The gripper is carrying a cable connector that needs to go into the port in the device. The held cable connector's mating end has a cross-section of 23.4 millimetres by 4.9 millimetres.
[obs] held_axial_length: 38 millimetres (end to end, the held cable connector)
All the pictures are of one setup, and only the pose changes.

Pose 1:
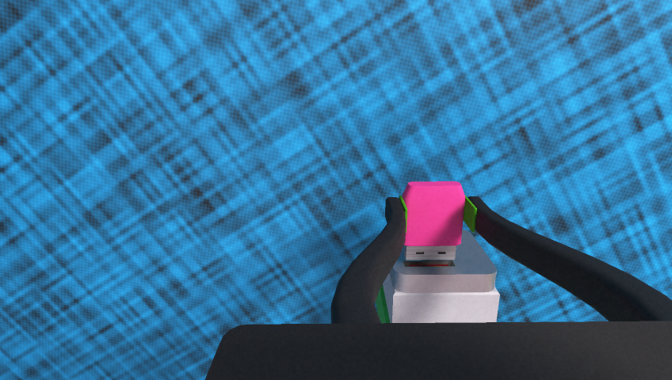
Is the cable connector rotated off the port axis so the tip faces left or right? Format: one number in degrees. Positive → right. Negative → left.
0.0

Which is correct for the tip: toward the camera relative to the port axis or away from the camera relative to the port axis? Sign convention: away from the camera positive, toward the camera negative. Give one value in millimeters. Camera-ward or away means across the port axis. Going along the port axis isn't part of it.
0

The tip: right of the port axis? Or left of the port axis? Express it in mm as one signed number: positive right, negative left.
0

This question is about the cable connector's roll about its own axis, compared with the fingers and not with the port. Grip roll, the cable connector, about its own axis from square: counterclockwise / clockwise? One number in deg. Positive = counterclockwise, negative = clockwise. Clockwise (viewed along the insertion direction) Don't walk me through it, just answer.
0.0

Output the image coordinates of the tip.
(429, 257)

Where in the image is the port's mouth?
(428, 263)

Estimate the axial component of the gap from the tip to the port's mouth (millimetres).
3 mm

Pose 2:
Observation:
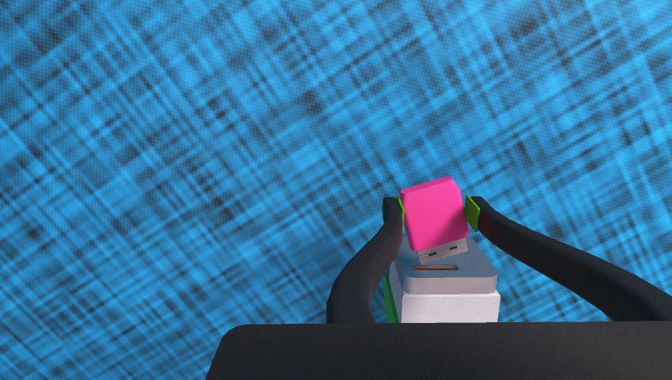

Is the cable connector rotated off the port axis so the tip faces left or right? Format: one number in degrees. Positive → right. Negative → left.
15.1

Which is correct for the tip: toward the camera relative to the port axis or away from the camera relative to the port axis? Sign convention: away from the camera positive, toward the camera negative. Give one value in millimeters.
-14

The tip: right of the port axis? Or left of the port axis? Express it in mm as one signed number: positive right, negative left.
4

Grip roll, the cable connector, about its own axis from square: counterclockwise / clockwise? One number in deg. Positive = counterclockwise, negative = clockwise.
3.5

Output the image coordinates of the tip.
(443, 255)

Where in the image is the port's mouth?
(434, 267)

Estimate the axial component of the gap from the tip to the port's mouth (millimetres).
14 mm

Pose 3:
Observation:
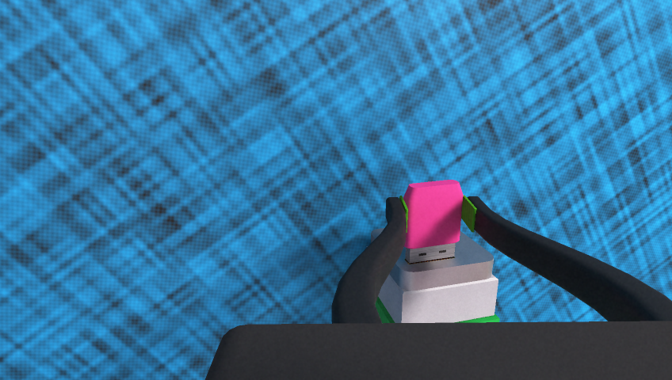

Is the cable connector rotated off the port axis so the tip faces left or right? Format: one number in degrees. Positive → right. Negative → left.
0.4

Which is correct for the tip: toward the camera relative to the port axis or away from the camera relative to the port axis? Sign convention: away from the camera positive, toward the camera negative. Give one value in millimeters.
0

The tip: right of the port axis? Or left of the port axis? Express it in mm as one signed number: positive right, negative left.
0

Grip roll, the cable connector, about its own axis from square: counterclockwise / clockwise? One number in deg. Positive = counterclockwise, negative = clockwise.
14.5

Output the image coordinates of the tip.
(429, 257)

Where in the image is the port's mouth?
(429, 258)

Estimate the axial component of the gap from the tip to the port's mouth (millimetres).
0 mm
